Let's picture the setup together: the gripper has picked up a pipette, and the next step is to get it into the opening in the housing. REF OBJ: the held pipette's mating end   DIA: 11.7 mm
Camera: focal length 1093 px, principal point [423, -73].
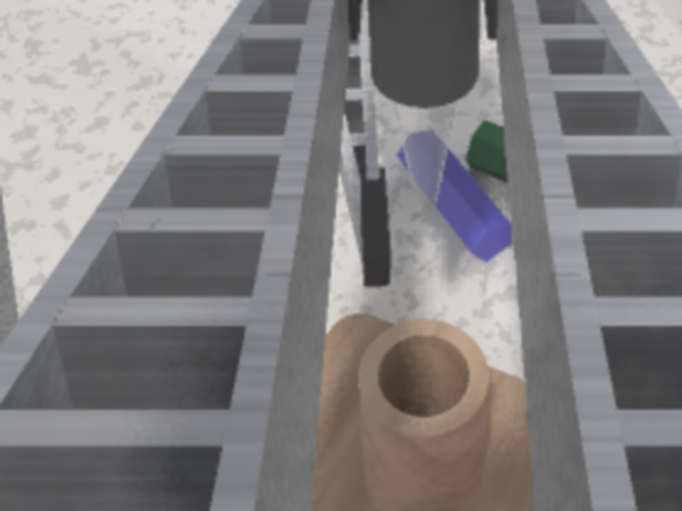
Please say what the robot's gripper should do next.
It's lined up and straight, so slide it straight in.
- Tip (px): [426, 215]
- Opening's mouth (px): [423, 374]
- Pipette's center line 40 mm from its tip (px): [424, 32]
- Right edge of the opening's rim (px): [469, 373]
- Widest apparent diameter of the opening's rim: 92 px
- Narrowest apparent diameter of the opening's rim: 81 px
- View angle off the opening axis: 34°
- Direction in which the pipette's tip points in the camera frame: [0.01, 0.83, 0.55]

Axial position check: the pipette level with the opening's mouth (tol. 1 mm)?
No
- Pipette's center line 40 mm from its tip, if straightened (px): [424, 32]
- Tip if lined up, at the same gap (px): [421, 221]
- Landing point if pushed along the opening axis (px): [428, 367]
